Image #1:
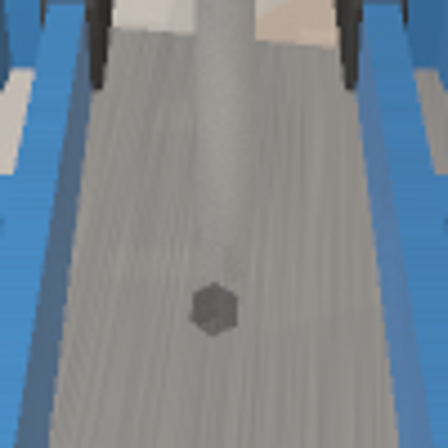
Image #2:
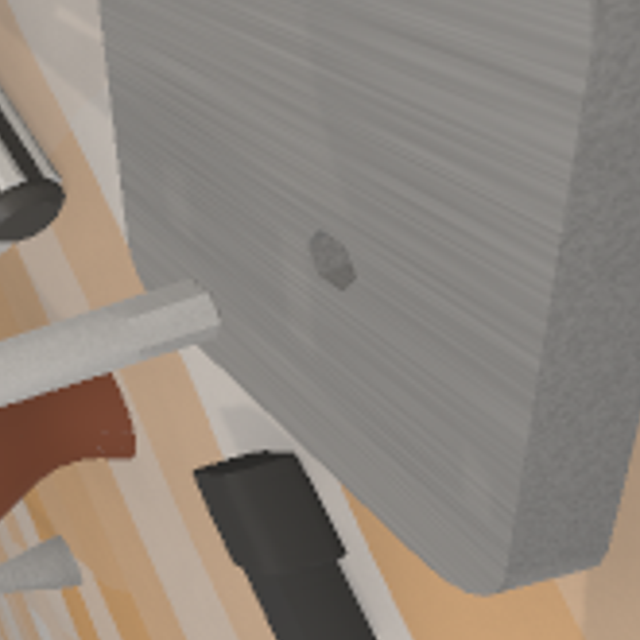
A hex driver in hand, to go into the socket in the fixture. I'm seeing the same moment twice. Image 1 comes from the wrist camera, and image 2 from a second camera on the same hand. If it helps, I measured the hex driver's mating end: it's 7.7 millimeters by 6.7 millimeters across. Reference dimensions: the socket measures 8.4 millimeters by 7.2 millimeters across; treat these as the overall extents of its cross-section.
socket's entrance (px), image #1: (214, 308)
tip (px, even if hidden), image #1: (224, 262)
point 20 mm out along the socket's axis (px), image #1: (214, 227)
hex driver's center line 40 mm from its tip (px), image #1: (224, 72)
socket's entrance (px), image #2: (331, 260)
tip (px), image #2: (205, 306)
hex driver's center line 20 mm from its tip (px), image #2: (41, 360)
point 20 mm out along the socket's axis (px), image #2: (164, 314)
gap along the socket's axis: 16.6 mm
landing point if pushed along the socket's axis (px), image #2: (349, 260)
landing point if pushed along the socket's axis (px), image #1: (224, 330)

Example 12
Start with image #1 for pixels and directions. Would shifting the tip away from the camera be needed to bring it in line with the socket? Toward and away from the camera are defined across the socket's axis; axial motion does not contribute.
yes

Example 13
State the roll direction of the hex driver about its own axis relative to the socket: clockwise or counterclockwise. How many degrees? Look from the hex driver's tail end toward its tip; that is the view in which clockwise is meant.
counterclockwise, 6 deg

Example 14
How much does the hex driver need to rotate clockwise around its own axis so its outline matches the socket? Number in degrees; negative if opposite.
6

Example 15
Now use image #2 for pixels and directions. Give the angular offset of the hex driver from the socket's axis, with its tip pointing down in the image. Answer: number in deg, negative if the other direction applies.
0

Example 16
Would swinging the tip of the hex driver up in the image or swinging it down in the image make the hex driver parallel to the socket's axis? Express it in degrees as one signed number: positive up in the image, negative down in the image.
0
